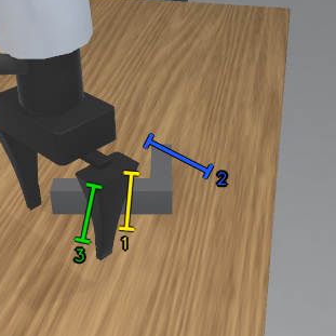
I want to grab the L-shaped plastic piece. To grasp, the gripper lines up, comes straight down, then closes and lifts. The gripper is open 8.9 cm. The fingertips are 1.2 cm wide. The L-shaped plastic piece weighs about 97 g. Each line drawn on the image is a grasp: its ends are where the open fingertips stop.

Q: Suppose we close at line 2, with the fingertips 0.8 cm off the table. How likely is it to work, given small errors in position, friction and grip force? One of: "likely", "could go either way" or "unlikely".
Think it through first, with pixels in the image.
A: Open fingertips: (148, 141) and (208, 171)
Way in: clear.
Between the pads: nothing. They close 0.3 cm to the side of it.
Answer: unlikely
